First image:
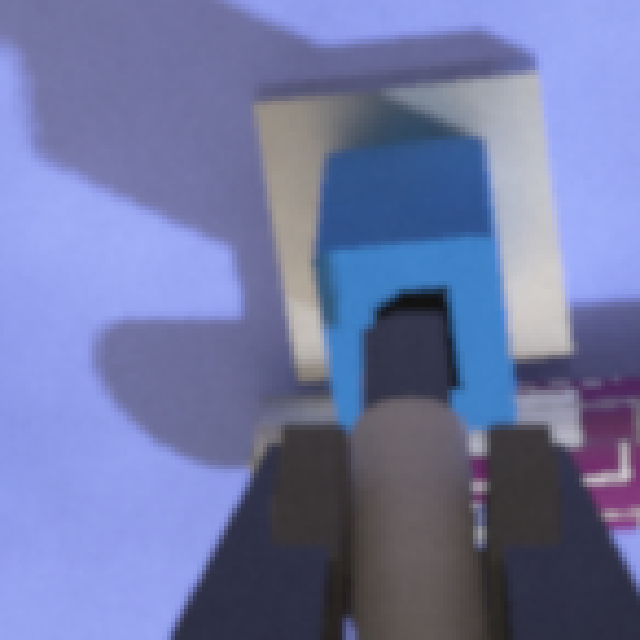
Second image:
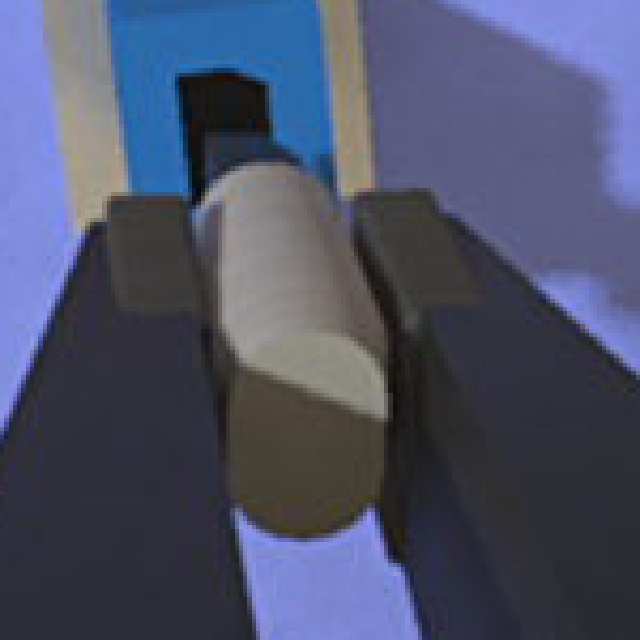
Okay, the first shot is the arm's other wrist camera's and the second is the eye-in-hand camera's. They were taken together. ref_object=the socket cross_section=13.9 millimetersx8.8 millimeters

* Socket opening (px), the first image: (416, 342)
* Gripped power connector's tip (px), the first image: (402, 363)
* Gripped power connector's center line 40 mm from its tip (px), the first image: (417, 605)
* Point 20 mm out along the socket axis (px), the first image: (415, 430)
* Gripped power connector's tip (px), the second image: (253, 206)
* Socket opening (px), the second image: (227, 136)
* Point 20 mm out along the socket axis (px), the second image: (248, 213)
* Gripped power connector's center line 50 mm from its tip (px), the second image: (299, 407)
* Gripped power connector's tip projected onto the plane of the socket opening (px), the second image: (242, 166)
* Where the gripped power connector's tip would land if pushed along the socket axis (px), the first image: (402, 318)
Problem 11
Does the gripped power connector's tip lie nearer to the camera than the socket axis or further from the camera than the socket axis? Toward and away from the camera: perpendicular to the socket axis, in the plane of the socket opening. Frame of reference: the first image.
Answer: Nearer
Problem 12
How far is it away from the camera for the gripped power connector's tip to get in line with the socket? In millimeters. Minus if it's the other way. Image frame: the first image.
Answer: 3.1
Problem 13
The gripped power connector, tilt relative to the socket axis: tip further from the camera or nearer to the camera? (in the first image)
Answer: Nearer
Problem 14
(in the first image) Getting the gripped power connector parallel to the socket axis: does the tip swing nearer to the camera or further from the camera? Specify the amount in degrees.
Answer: Further, 6 deg
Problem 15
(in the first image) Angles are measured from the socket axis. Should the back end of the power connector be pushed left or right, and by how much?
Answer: Left, 2°
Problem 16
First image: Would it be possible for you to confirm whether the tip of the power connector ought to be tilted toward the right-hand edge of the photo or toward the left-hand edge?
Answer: It ought to be tilted toward the right-hand edge.
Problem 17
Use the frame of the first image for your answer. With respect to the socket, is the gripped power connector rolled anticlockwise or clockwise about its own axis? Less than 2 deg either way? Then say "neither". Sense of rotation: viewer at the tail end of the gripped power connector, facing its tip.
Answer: Clockwise
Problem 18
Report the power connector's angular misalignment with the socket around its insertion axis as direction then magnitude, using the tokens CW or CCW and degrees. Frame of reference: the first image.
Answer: CW 7
